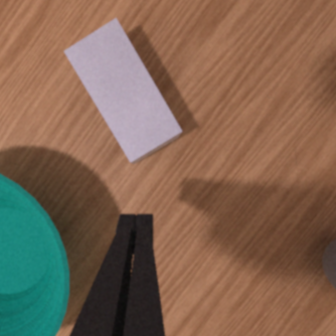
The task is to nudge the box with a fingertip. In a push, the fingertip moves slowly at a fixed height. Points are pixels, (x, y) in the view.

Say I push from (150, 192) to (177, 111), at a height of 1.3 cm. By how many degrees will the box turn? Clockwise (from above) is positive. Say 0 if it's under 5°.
-29

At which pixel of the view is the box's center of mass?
(125, 98)

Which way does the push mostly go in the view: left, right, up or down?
up
